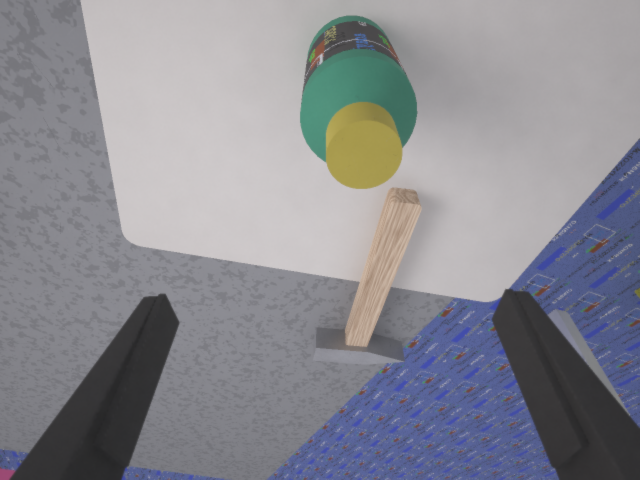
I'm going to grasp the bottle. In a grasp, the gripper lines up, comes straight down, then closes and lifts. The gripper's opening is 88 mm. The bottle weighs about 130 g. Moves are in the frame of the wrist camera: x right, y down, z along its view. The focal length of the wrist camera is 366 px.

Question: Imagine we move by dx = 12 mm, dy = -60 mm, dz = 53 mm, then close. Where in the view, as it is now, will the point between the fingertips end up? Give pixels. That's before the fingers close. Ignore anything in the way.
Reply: [356, 138]

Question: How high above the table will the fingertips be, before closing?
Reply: 88 mm

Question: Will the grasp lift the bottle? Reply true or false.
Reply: true

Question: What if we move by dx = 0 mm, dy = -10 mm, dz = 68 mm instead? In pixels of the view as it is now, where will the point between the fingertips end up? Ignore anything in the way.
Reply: [327, 257]

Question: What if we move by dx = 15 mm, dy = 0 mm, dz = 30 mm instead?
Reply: [372, 290]

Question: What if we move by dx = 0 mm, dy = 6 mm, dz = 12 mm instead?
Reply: [331, 317]

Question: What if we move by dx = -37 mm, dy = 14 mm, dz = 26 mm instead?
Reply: [221, 332]

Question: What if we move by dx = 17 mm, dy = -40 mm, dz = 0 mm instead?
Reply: [394, 157]

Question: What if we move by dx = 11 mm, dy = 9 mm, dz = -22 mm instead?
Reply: [390, 368]

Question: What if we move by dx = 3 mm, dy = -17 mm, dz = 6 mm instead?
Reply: [343, 242]

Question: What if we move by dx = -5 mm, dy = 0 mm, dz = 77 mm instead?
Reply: [318, 277]
